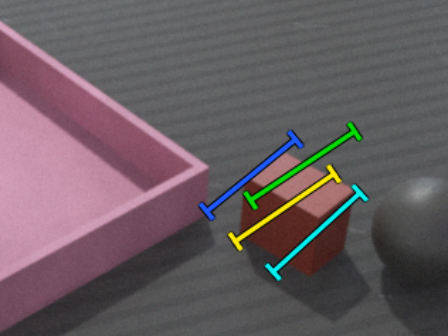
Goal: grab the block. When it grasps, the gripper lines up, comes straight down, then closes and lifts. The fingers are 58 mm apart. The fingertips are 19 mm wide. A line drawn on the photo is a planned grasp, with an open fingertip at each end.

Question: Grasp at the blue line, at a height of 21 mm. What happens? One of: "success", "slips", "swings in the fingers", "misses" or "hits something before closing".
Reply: success
